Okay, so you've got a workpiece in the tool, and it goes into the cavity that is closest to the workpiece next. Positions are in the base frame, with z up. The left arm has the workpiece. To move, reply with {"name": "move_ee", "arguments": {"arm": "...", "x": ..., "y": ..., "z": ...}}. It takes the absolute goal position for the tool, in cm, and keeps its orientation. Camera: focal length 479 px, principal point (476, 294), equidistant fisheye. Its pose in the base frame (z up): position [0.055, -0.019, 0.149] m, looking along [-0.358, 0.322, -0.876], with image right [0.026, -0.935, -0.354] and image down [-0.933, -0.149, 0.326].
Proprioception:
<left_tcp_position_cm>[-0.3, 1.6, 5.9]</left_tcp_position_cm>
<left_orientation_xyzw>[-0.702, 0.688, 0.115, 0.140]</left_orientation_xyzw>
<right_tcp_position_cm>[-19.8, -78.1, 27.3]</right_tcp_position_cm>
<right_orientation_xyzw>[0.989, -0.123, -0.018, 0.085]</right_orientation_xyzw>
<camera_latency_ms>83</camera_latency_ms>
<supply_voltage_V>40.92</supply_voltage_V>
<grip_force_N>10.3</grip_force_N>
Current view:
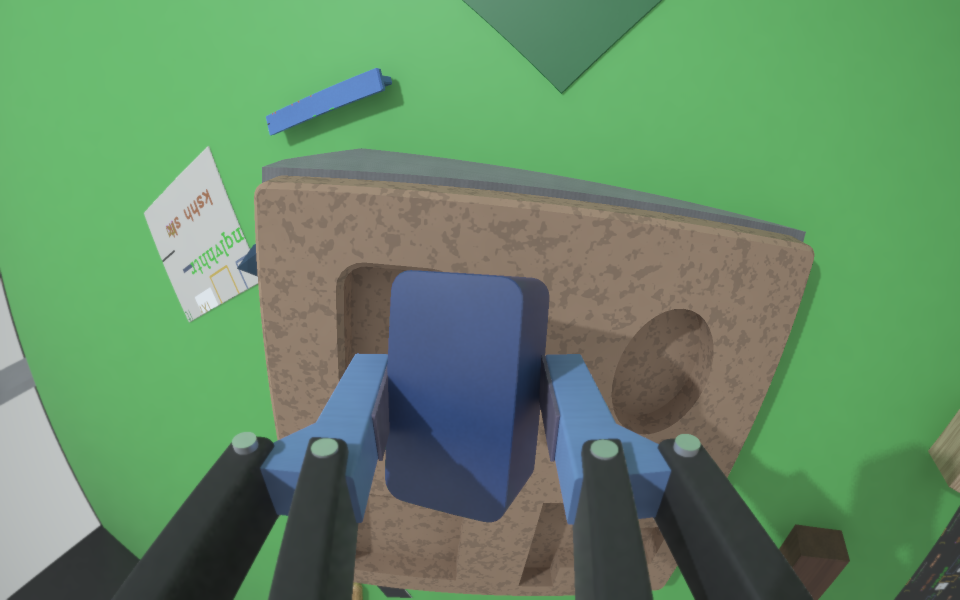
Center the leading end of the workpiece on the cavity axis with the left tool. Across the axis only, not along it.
{"name": "move_ee", "arguments": {"arm": "left", "x": -1.5, "y": 4.3, "z": 6.9}}
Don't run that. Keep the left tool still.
{"name": "move_ee", "arguments": {"arm": "left", "x": -0.3, "y": 1.6, "z": 5.9}}
